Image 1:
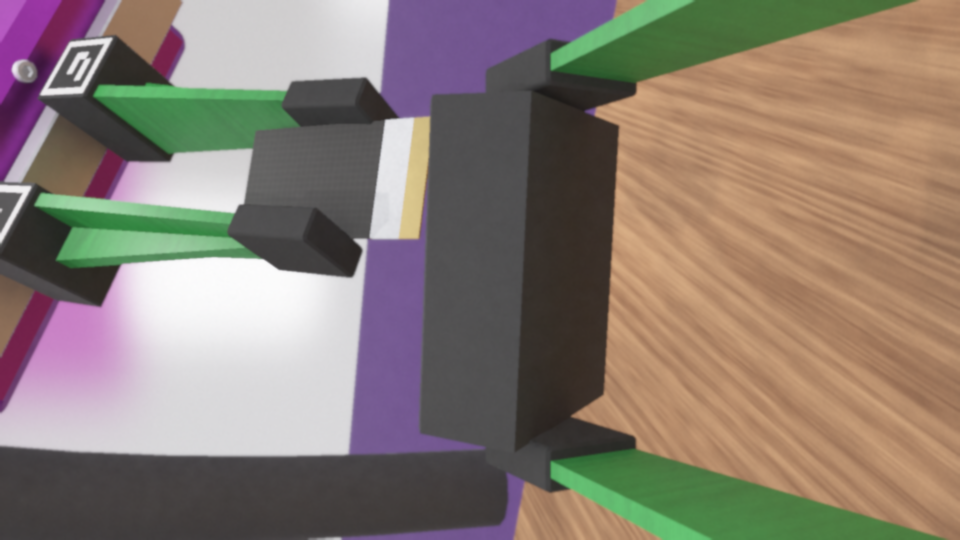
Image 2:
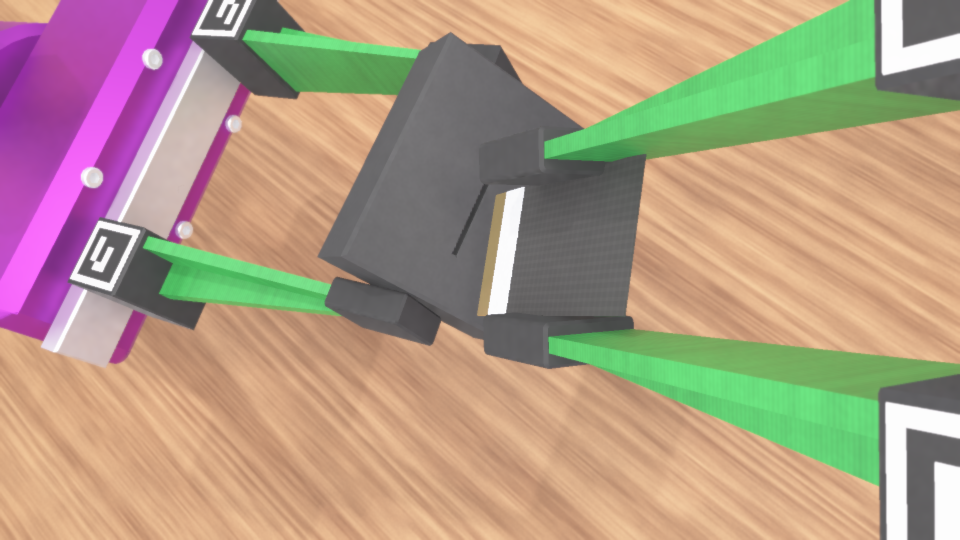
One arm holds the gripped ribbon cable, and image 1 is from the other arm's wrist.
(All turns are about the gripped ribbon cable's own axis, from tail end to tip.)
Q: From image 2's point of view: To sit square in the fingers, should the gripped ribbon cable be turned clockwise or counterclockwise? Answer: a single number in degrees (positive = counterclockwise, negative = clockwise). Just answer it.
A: +14

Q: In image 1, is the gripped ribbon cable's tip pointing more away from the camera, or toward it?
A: toward
